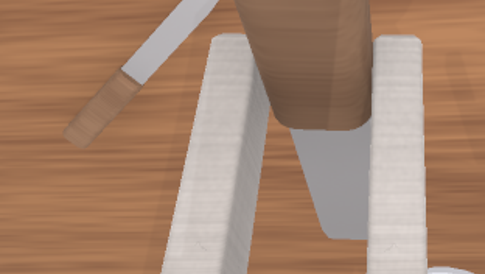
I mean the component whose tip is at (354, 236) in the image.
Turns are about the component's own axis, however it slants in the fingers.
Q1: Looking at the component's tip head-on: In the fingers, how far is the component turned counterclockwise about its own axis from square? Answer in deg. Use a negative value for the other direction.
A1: 2
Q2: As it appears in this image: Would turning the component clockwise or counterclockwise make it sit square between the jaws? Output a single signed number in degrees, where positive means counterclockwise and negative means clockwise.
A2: 2
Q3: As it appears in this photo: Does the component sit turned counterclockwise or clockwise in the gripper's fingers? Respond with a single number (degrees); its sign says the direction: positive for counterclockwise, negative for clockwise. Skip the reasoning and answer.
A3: -2
